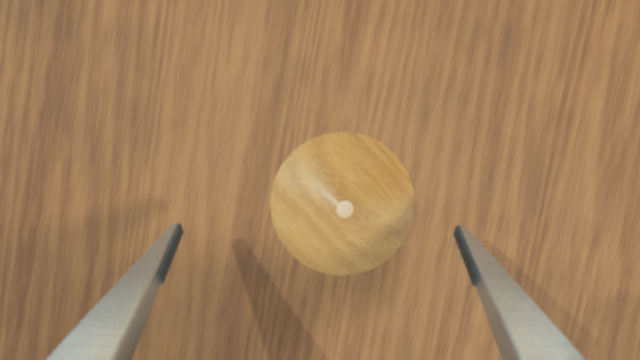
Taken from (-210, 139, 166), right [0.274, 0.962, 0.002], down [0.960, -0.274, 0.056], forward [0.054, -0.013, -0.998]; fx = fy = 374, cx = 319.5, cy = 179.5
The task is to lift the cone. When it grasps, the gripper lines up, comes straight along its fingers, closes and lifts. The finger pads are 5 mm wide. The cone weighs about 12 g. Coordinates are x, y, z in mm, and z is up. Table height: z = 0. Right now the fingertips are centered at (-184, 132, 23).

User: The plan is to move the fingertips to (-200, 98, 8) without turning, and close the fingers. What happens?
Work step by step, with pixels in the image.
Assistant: Open fingertips: (107, 207) and (354, 209)
Their height above the table: 8 mm
Way in: a finger hits the cone at (356, 225).
Answer: A finger hits the cone on the way in.
